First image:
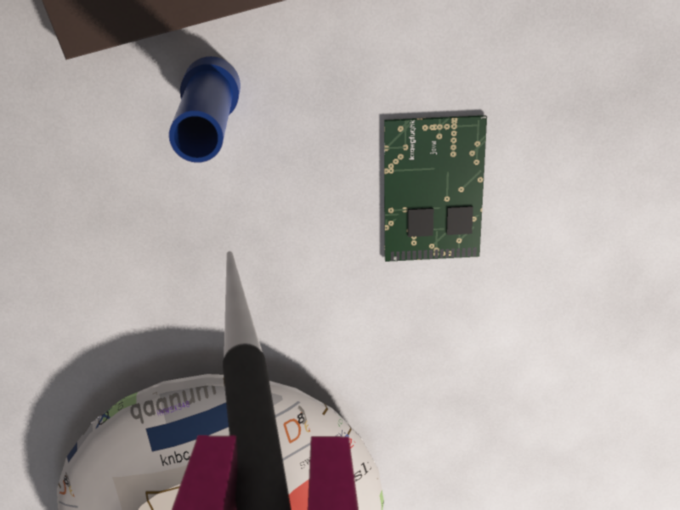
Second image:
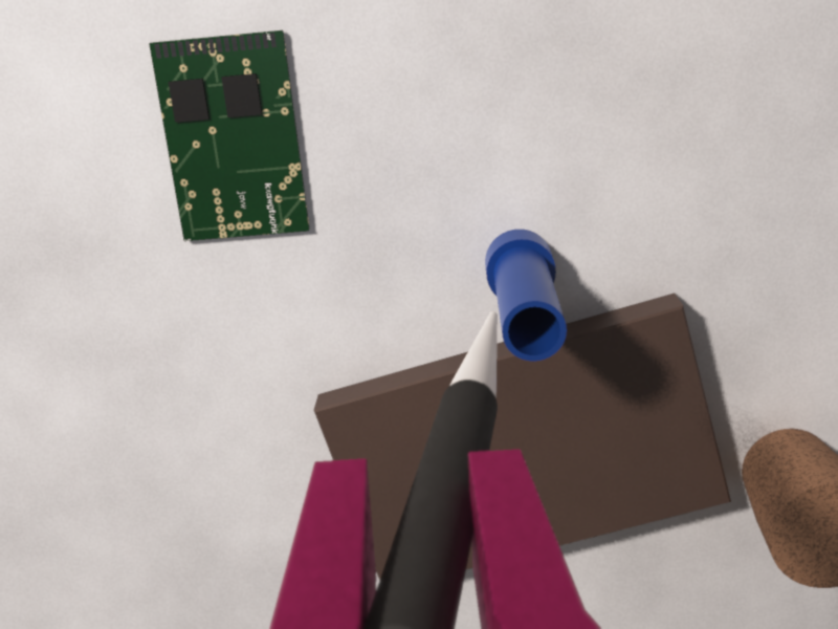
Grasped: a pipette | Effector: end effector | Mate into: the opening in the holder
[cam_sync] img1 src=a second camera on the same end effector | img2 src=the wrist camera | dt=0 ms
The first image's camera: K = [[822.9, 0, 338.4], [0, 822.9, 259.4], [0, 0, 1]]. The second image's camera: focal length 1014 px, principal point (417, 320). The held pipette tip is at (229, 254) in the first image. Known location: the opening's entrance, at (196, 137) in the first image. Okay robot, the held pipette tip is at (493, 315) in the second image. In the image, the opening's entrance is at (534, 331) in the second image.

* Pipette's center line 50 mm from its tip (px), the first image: (246, 381)
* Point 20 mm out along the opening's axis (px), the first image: (188, 162)
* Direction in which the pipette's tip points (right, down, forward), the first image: [-0.18, -0.48, 0.86]
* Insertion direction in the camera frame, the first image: [-0.06, -0.45, 0.89]
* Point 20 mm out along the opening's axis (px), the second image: (541, 365)
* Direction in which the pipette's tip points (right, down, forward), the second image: [0.15, -0.30, 0.94]
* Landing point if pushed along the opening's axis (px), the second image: (486, 259)
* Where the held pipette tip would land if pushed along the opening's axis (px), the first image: (237, 196)
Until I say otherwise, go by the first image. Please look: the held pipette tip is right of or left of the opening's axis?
Right
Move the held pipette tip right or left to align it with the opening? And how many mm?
Left, 14.1 mm
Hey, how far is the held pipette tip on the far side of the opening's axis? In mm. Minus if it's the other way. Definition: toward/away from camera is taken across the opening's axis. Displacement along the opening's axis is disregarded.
+14.2
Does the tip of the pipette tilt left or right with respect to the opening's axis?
Left
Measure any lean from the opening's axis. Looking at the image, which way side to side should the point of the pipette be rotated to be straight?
Right
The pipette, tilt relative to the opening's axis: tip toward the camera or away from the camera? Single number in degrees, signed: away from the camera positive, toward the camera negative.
-1
